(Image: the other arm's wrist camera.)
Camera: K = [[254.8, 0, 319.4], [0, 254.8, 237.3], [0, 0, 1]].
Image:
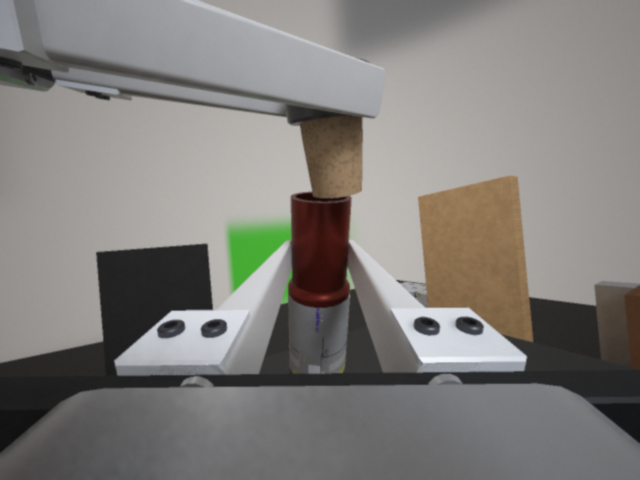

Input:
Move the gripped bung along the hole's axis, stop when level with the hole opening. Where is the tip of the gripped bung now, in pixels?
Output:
[336, 202]
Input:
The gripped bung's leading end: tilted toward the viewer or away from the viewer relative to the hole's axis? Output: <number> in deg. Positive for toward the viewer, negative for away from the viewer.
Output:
-1
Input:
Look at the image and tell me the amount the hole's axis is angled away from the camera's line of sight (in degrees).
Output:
80°
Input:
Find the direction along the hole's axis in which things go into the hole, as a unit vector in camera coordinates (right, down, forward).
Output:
[-0.02, 0.94, 0.34]
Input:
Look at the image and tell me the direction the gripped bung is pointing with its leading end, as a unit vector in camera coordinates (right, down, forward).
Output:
[0.11, 0.93, 0.35]
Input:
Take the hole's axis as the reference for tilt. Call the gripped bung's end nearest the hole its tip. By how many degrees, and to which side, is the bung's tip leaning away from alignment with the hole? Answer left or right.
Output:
8 degrees, right
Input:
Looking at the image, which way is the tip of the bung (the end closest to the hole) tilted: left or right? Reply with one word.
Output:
right
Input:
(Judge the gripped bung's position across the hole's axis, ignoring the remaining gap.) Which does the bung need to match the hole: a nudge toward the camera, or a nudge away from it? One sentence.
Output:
It needs a nudge away from the camera.
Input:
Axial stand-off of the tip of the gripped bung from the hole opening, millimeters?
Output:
4.4 mm
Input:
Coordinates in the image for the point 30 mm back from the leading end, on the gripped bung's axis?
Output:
[330, 116]
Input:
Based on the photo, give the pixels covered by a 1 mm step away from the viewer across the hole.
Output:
0.4
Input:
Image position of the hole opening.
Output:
[321, 196]
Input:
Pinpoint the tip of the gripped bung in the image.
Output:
[337, 192]
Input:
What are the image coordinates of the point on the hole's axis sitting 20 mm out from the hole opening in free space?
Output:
[322, 153]
